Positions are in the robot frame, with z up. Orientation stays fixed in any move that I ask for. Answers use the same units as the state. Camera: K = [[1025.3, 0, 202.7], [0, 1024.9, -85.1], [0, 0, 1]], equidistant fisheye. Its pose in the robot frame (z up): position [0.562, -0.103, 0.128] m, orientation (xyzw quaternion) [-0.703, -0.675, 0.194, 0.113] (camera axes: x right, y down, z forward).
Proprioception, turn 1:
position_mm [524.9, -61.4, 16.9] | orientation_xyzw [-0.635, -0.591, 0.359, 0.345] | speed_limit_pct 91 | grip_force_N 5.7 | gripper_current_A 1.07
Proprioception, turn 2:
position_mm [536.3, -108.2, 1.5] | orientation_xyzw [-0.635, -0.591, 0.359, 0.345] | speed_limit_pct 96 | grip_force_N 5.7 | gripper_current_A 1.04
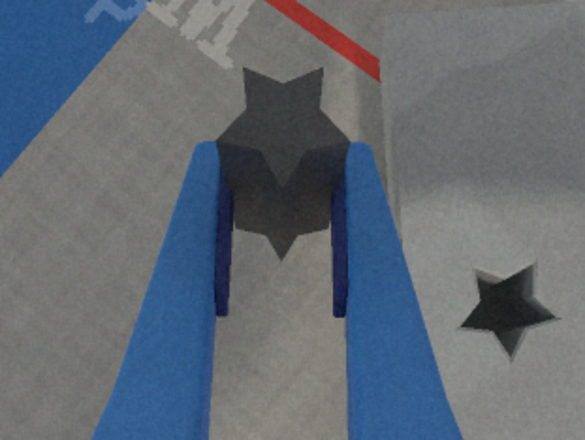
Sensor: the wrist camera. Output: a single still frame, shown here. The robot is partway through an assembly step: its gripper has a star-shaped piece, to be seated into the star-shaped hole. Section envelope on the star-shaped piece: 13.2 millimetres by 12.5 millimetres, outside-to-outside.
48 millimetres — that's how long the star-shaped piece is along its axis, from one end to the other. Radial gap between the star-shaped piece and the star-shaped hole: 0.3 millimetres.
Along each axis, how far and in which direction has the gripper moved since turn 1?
[11.4, -46.8, -15.4]

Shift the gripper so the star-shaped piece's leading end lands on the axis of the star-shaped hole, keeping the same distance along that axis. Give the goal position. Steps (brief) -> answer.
Now at [536.3, -108.2, 1.5]
Move by [15.3, 32.0, 0.0]
x: 536.3 + 15.3 = 551.6
y: -108.2 + 32.0 = -76.2
z: 1.5 + 0.0 = 1.5
=> [551.6, -76.2, 1.5]
